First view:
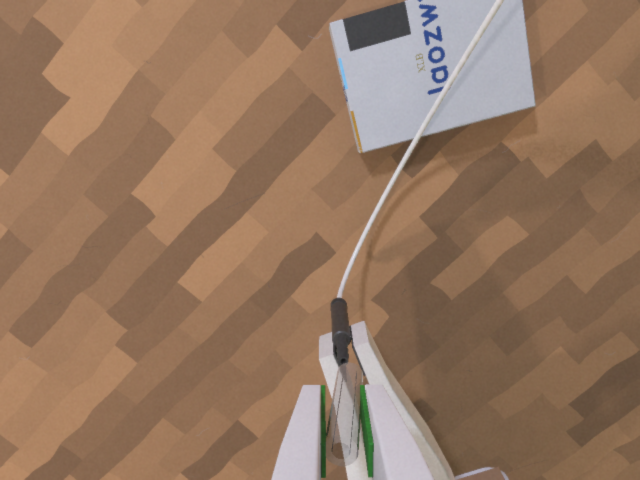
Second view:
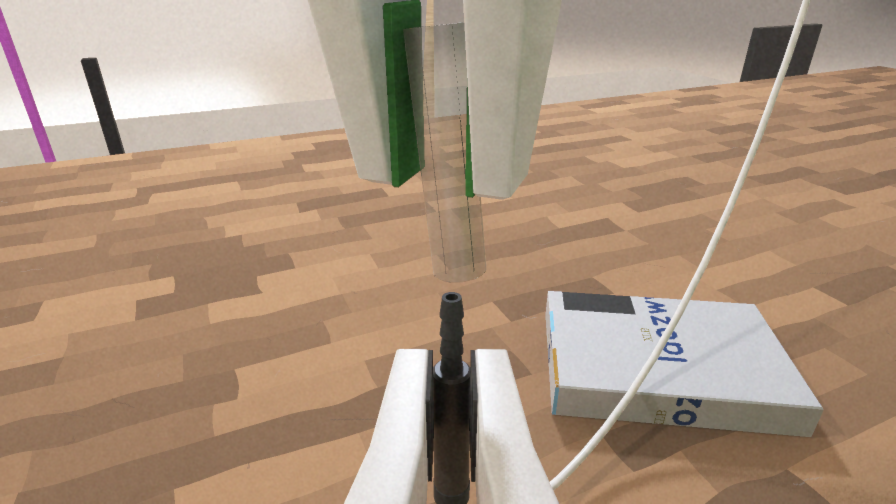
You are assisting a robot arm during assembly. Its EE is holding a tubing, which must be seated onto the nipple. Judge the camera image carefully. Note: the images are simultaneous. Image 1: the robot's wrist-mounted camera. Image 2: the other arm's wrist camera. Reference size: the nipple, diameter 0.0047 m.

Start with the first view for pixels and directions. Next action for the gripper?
Swing the tubing's tail end 7° right and 3° to the far side, pivoting on its leading end. Move the tubing 1.9 mm left and 1.6 mm to the near side. Then push it straight on.
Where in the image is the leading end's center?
[349, 374]
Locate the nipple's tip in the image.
[343, 361]
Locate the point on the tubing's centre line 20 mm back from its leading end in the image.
[346, 406]
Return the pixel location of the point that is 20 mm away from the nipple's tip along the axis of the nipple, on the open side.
[346, 392]
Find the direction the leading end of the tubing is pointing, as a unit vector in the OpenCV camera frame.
[0.13, -0.21, 0.97]
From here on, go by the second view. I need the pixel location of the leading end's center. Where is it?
[460, 271]
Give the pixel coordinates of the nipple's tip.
[451, 297]
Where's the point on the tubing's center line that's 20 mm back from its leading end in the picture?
[448, 160]
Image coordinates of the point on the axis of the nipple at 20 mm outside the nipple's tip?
[451, 196]
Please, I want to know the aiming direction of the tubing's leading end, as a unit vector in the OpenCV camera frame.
[0.10, 0.91, 0.39]
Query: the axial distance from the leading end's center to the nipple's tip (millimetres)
6.7 mm
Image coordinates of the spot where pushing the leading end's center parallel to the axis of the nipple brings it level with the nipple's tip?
[459, 303]
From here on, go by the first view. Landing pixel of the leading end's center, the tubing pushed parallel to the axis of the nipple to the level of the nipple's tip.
[348, 364]
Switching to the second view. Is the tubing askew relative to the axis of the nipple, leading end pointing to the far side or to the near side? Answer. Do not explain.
Near side
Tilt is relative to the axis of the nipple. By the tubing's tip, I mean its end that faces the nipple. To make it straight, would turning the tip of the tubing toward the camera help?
No
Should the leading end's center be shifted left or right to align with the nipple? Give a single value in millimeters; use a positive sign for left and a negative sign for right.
1.5
